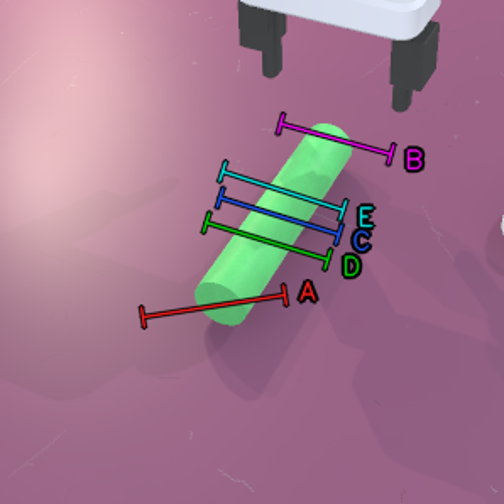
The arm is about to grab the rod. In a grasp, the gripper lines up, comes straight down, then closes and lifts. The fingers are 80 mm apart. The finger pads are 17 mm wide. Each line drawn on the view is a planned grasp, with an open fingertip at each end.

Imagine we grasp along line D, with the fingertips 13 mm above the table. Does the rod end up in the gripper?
Yes.
